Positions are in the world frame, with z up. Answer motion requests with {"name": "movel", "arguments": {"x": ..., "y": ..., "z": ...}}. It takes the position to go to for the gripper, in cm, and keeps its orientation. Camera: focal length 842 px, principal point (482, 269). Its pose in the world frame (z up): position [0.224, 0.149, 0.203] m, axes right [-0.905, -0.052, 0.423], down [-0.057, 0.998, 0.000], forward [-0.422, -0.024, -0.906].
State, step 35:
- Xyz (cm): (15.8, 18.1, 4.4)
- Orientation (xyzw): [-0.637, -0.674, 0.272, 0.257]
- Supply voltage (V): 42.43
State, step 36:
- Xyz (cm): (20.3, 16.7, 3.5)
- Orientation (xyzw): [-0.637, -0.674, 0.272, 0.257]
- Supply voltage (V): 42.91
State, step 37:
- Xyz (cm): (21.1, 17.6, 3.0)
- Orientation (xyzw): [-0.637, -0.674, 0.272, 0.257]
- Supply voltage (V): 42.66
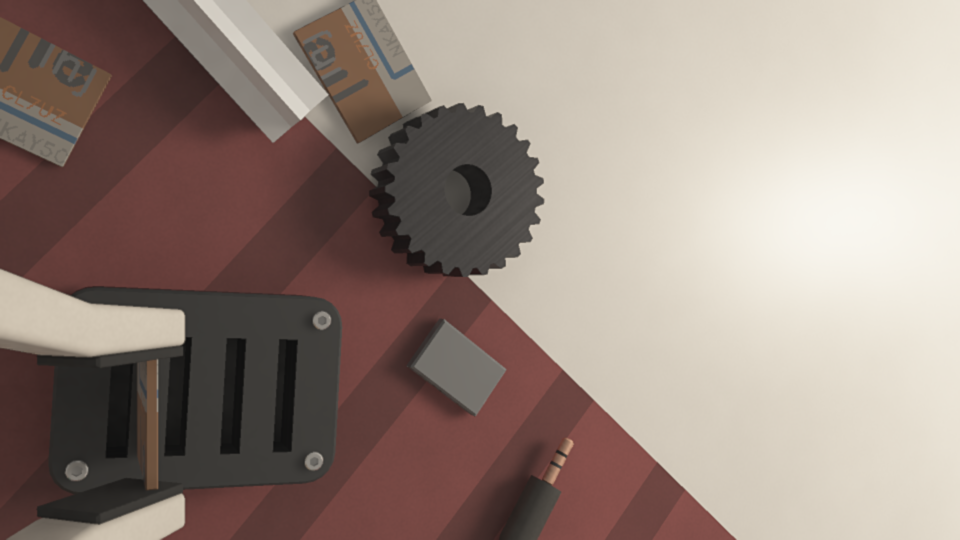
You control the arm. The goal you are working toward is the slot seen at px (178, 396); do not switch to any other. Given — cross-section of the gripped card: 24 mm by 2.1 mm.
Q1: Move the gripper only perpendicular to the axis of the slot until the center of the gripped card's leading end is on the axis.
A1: {"name": "movel", "arguments": {"x": 20.4, "y": 17.5, "z": 3.0}}
